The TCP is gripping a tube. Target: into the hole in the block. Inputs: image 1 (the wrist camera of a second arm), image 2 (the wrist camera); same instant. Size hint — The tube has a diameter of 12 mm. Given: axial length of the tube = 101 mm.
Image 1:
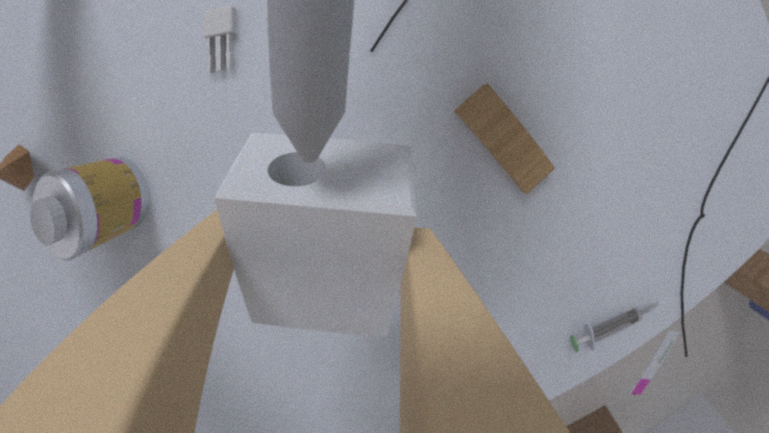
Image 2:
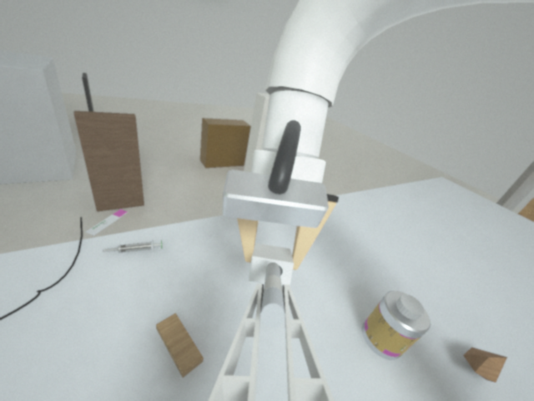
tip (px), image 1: (309, 157)
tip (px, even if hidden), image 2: (273, 266)
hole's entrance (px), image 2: (276, 271)
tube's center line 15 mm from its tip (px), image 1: (309, 85)
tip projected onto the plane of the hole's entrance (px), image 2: (273, 262)
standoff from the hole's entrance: 8.2 mm

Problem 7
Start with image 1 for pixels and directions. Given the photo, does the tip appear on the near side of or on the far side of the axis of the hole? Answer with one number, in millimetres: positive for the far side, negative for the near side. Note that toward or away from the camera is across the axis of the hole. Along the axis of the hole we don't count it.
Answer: -8.4

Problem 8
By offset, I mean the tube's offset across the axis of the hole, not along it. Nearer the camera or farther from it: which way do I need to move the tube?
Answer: Farther from it.
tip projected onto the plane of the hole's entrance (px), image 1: (310, 192)
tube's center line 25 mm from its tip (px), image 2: (273, 273)

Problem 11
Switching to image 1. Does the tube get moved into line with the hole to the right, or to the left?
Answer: left

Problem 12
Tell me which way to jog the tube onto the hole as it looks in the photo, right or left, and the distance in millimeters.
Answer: Left, 2.6 millimeters
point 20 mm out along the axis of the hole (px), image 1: (294, 80)

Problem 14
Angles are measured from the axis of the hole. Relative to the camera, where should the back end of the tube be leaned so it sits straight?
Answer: Away from the camera

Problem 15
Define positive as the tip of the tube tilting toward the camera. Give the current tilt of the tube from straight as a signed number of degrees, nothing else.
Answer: -7
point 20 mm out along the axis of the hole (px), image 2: (276, 280)
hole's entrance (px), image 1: (296, 168)
